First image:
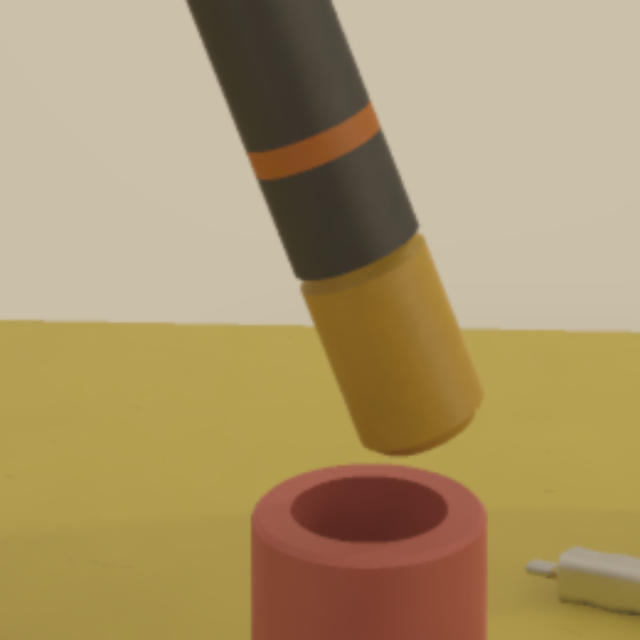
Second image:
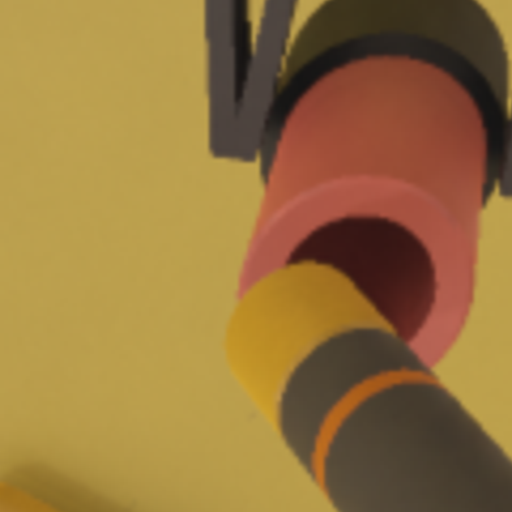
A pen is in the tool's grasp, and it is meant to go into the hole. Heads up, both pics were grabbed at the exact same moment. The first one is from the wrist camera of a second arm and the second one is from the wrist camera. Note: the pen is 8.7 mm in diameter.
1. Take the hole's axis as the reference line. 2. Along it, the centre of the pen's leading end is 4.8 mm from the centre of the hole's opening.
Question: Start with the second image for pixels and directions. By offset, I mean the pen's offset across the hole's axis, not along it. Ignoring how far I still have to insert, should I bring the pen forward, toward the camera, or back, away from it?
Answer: I should bring it forward.
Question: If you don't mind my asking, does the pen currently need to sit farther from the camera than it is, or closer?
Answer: closer
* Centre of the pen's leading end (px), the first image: (427, 428)
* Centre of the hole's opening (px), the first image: (369, 508)
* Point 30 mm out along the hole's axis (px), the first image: (370, 46)
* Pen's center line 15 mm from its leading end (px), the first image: (344, 218)
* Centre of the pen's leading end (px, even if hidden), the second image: (289, 323)
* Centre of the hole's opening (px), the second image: (357, 290)
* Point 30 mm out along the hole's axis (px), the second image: (321, 475)
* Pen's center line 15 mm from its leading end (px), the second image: (362, 411)
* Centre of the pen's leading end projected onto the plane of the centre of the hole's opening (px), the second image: (295, 297)
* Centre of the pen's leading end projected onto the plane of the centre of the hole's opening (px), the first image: (427, 501)
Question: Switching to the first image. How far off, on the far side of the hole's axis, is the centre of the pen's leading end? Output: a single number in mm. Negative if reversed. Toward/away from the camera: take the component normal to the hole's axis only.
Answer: +1
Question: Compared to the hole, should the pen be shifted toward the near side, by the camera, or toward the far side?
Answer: Toward the near side, 1 mm.
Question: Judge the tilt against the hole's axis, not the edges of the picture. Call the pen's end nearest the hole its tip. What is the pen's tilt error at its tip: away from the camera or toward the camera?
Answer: The tip is off by 2° away from the camera.
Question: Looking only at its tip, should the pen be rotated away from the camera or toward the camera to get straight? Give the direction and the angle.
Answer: Toward the camera, 2°
